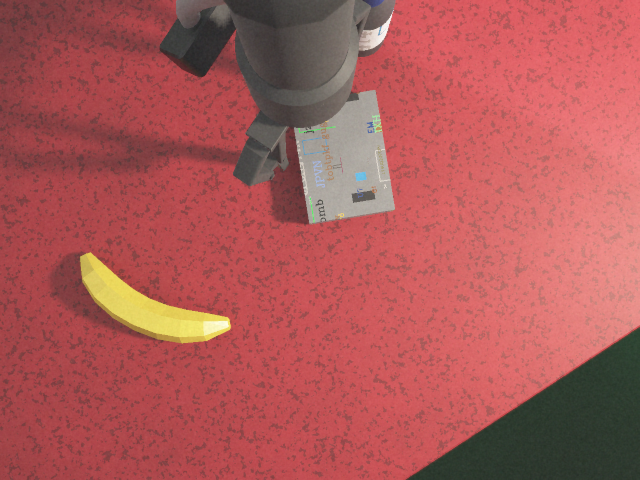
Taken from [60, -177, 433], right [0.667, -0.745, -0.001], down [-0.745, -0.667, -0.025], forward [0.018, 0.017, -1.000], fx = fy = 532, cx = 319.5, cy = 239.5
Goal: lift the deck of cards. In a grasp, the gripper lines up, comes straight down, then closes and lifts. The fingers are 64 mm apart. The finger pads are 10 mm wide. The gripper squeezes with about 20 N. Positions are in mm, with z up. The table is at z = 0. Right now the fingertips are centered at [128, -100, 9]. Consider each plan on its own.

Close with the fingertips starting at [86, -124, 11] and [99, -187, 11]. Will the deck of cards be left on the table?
Yes

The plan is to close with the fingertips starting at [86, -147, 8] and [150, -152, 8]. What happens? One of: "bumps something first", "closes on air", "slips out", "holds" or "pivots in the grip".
bumps something first
